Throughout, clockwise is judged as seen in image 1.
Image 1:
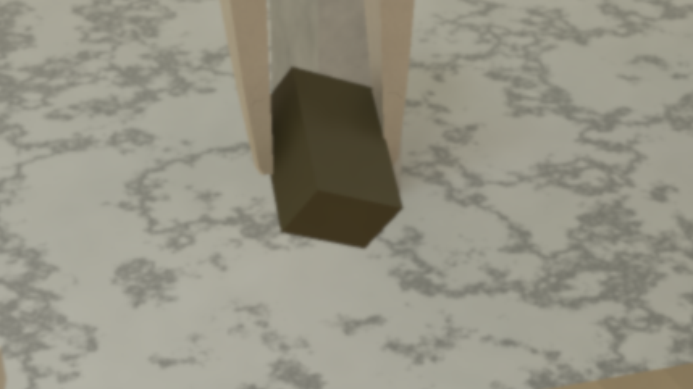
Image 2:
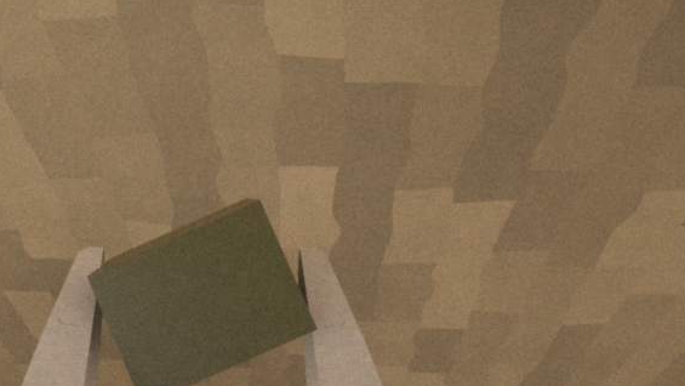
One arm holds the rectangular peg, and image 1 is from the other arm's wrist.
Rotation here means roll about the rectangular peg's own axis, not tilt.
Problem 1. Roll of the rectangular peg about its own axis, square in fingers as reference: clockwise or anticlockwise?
Clockwise

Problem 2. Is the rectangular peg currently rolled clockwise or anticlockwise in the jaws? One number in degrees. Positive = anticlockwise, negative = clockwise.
-24
